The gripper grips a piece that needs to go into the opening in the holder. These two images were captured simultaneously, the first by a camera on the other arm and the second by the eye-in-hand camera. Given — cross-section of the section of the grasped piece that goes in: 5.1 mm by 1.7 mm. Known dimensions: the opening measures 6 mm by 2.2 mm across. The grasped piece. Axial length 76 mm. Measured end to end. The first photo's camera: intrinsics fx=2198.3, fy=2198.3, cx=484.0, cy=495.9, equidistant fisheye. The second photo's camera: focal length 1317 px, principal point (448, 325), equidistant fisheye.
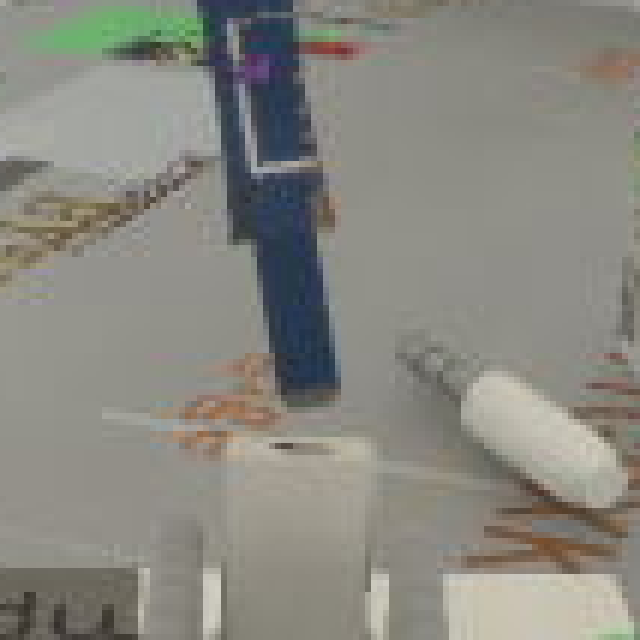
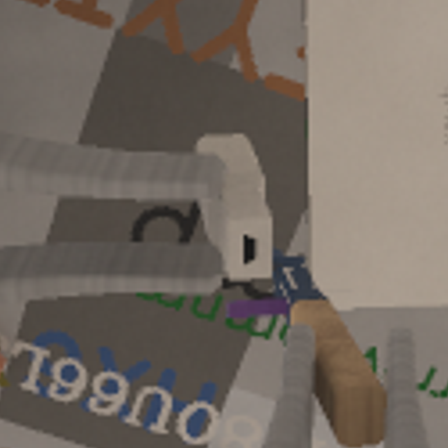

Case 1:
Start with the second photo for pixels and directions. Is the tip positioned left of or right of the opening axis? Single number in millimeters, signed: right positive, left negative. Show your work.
Tip at (276, 258), opening at (250, 249)
Gap along the axis ≈ 2.5 mm
Pushed straight in, it lands at (274, 252)
Its miss has a component of 21.3 px right
Scale that way ≈ 5.64 px/mm
Offset = 21.3 / 5.64 = 3.8 mm
Answer: 3.8
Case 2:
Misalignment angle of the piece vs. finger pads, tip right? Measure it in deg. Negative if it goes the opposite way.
-12
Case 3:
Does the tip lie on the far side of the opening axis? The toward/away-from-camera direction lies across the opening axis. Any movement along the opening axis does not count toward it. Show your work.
The second photo: tip at (276, 258), opening at (250, 249)
The first photo: tip at (312, 405), opening at (299, 447)
Let g be the gap along the axis, d the offset away from the second photo's camera, and s the offset to the right in the second photo
s ≈ 3.8 mm
In the second photo it looks 3.1 mm out along the axis: 0.45 g + 0.89 d - 0.02 s = 3.1
In the first photo it looks 3.4 mm out along the axis: 0.97 g + 0.07 d + 0.21 s = 3.4
Solving: g = 2.5 mm, d = 2.3 mm
Answer: yes
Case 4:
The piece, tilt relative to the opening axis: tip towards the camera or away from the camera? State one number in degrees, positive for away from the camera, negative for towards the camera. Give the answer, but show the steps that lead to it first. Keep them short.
Tip at (276, 258)
50 mm back along its center line: (325, 349)
If it were straight, that would be at (335, 409)
The difference has a component of 56.2 px towards the camera
At about 5.94 px/mm, that's 56.2 / 5.94 = 9.5 mm
Its tail end leans asin(9.5 / 50) = 11° that way, so its tip points away from the camera
Answer: 11
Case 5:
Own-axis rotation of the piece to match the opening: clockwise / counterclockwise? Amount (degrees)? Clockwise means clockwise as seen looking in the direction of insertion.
Hard to tell from this view: somewhere between 20 degrees clockwise and 9 degrees counterclockwise. A closer look or another angle would help.
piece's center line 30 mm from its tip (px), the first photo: (252, 40)
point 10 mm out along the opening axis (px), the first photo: (303, 323)
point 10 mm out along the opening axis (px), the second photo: (259, 274)
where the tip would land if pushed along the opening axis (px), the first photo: (311, 435)
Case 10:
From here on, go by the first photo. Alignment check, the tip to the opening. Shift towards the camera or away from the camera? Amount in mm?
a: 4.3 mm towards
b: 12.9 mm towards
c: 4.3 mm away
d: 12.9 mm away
a
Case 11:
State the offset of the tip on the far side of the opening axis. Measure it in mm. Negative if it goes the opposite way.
4.3
